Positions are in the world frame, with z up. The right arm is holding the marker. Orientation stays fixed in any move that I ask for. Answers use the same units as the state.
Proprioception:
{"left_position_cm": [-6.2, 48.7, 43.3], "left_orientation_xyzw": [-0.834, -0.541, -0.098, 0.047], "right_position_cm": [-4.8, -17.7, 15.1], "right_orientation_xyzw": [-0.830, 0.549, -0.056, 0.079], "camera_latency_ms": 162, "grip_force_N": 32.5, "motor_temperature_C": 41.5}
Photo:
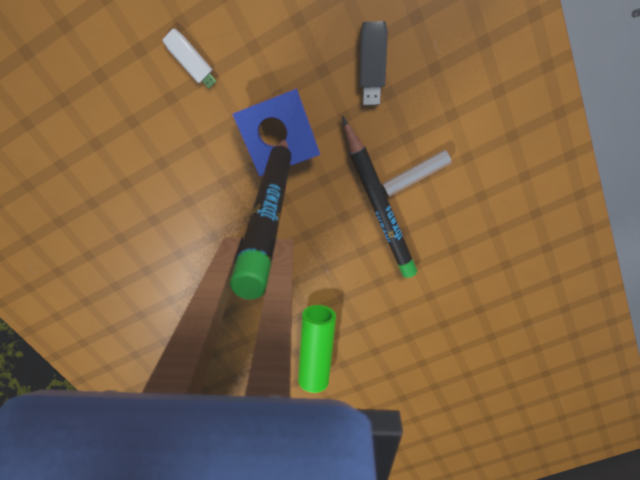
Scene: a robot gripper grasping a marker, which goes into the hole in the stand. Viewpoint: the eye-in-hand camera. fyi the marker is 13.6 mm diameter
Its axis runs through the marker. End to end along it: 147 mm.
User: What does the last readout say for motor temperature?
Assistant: 41.5 C
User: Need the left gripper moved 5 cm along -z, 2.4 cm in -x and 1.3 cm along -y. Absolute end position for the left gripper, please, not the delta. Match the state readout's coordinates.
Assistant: [-8.6, 47.4, 38.3]
